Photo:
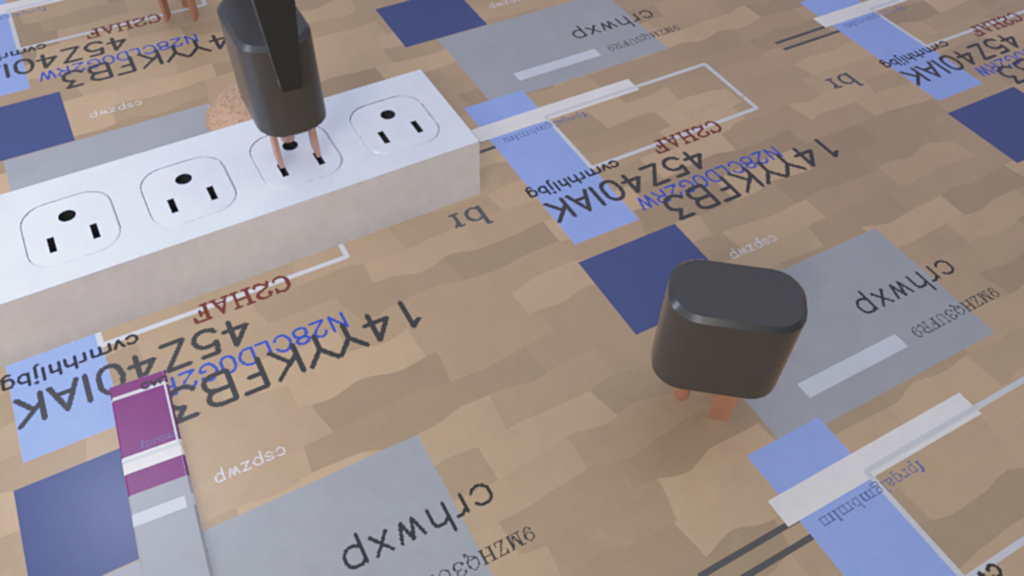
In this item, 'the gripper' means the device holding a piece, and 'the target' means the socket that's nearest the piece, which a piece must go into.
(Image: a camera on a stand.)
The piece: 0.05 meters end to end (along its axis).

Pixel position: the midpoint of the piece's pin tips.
(293, 149)
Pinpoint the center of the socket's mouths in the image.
(295, 155)
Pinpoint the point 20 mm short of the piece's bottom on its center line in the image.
(282, 100)
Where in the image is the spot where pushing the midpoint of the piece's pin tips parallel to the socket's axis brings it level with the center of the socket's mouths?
(294, 153)
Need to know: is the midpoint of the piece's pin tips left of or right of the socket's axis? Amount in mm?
0 mm
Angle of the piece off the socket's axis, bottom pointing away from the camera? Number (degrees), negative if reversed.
-1
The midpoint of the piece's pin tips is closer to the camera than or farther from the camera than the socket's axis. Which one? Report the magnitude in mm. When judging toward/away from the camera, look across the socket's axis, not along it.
farther, 1 mm
